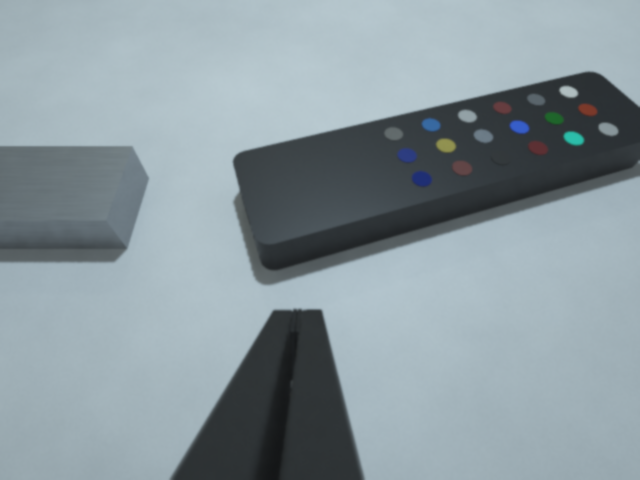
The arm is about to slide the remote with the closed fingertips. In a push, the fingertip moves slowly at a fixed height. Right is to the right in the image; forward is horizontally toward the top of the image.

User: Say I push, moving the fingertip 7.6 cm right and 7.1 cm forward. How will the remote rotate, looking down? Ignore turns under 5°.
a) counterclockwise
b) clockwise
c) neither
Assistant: c

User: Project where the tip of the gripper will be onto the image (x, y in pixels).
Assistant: (490, 161)

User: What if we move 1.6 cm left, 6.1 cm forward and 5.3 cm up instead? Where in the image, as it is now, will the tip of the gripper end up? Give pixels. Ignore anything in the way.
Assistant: (238, 55)
